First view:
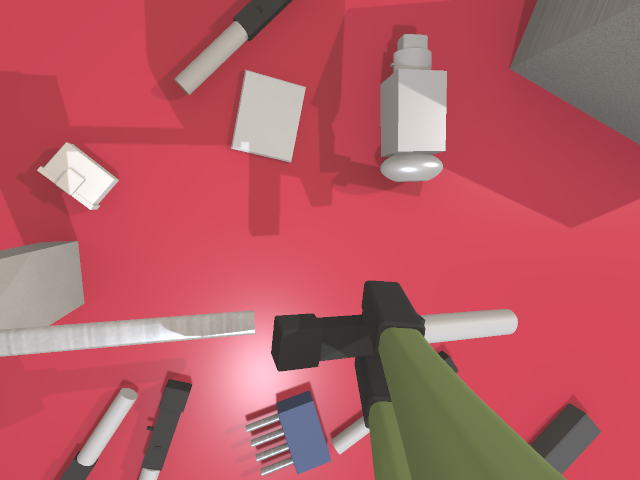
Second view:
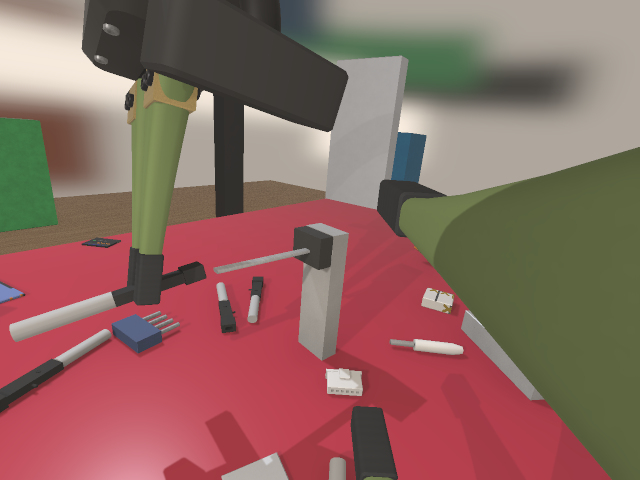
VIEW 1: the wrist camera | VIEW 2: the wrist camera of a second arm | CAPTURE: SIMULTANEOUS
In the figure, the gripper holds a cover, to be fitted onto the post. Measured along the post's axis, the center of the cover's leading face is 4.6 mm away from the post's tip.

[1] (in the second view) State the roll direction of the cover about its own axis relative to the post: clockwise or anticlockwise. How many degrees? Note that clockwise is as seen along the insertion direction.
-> 11 degrees anticlockwise
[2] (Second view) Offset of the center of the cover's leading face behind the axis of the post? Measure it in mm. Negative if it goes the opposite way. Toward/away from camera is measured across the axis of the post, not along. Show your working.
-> The second view: leading end at (202, 269), post at (215, 270)
The first view: leading end at (276, 343), post at (254, 322)
Let g be the gap along the axis, d the offset away from the second view's camera, and s the offset downward in the second view
s ≈ -2.1 mm
In the second view it looks 6.2 mm out along the axis: 0.93 g + 0.37 d = 6.2
In the first view it looks 5.0 mm across the axis (down is positive): 0.7 d - 0.71 s = 5.0
Solving: g = 4.7 mm, d = 5.0 mm
Final answer: 5.0
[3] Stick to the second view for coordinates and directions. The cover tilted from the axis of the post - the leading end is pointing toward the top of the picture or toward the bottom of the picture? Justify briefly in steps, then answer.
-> Leading end at (202, 269)
50 mm back along its center line: (82, 309)
If it were straight, that would be at (78, 295)
The difference has a component of 14.8 px toward the bottom of the picture
At about 2.46 px/mm, that's 14.8 / 2.46 = 6.0 mm
Its back end leans asin(6.0 / 50) = 7° that way, so its leading end points toward the top of the picture
Final answer: Up
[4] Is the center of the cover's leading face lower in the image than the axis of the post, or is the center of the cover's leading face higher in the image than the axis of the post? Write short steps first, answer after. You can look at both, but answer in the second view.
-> Leading end at (202, 269), post at (215, 270)
Gap along the axis ≈ 4.6 mm
Pushed straight on, it lands at (211, 267)
Its miss has a component of 4.2 px toward the top of the picture
Scale that way ≈ 2.0 px/mm
Offset = 4.2 / 2.0 = 2.1 mm
Final answer: Higher
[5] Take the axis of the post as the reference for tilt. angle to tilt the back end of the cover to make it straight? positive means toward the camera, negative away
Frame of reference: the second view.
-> +8°
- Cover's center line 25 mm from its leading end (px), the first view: (371, 334)
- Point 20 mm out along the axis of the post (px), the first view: (341, 315)
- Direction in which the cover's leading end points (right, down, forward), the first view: [-0.93, -0.01, -0.36]
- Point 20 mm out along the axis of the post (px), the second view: (173, 280)
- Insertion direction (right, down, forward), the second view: [0.75, -0.15, 0.65]
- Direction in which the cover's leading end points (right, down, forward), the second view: [0.79, -0.29, 0.54]
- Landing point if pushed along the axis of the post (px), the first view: (255, 345)
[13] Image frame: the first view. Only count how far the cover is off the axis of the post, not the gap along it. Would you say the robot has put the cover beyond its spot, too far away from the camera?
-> Yes
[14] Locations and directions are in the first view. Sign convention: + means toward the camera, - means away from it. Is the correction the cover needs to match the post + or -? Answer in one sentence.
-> The correction is +.
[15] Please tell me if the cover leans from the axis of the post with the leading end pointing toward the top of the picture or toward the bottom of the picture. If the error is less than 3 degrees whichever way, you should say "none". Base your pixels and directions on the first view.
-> none
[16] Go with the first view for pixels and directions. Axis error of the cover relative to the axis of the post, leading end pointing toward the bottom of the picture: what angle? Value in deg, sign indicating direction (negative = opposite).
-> 0
